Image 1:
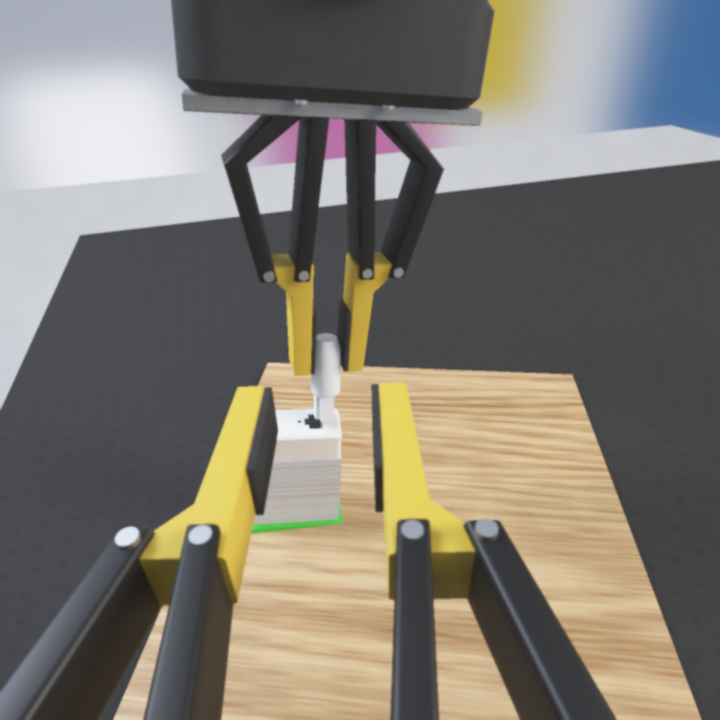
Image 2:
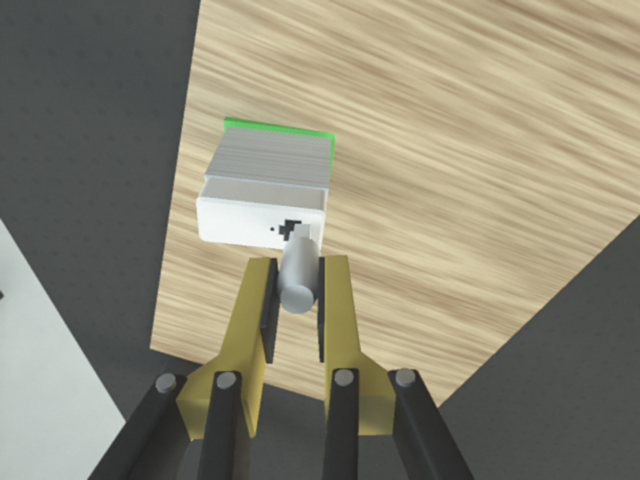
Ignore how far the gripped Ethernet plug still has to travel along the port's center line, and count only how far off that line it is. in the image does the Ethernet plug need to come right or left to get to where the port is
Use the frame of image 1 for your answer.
left
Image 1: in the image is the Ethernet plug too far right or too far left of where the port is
too far right
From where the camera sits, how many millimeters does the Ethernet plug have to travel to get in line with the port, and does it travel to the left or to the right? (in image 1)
5.2 mm, to the left
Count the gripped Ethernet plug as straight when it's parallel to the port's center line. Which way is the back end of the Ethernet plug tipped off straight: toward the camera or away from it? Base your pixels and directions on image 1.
The back end is tipped away from the camera.
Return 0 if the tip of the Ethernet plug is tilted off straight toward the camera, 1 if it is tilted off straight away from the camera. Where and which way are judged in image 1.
0
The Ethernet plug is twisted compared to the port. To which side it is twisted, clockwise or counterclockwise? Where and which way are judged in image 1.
Counterclockwise
